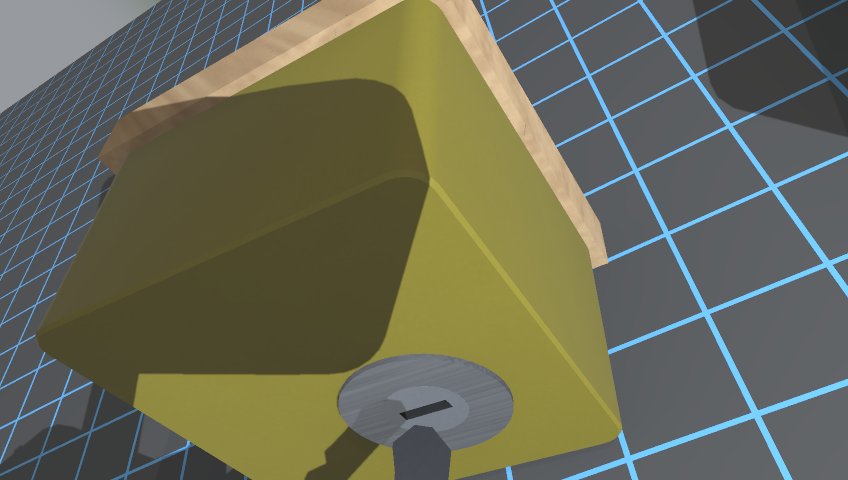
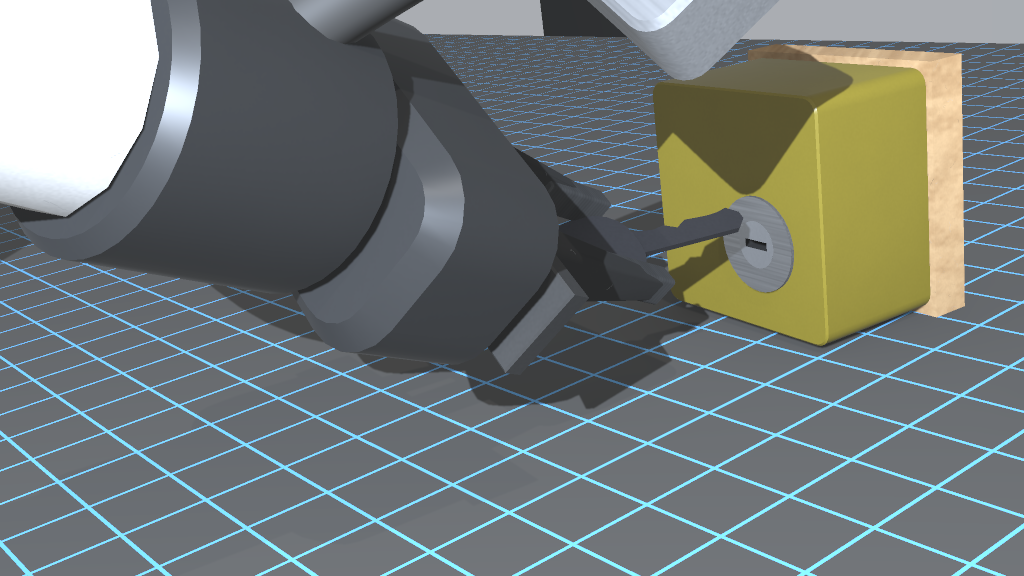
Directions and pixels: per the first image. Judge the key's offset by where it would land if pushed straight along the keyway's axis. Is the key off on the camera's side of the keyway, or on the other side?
the camera's side
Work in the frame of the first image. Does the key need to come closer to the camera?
No.
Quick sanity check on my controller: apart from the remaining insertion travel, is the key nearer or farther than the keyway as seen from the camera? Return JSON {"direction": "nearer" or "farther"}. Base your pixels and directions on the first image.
{"direction": "nearer"}
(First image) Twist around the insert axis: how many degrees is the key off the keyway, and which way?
34.3°, clockwise
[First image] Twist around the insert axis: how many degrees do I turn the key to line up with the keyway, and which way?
34.3°, counterclockwise
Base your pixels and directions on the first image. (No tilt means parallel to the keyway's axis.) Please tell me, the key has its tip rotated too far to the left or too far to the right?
Too far to the right.
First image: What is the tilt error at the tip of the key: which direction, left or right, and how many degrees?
Right, 5.4°
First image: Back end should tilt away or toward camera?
toward
